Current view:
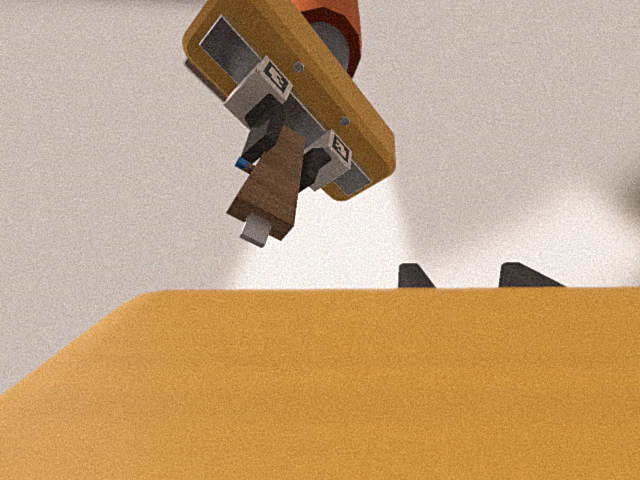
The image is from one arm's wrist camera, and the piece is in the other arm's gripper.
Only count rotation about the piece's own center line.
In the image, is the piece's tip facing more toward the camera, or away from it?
toward
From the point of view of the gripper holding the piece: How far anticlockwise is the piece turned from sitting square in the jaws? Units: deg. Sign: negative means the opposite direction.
-15
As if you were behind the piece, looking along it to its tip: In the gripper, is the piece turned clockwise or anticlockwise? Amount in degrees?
clockwise, 15°
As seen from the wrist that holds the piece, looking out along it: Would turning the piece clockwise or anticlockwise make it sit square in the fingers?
anticlockwise
